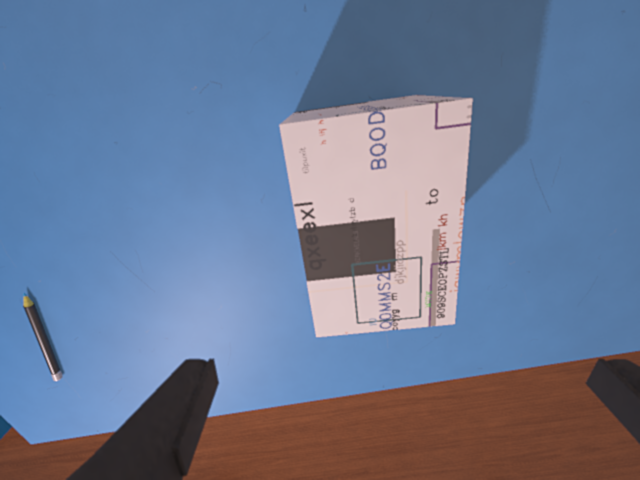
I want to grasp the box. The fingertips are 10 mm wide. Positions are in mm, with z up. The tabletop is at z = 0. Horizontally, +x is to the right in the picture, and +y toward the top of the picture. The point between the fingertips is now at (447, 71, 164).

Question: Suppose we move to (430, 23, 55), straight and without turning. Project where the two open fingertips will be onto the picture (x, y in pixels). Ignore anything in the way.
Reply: (252, 286) and (406, 286)

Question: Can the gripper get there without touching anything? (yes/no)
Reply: no
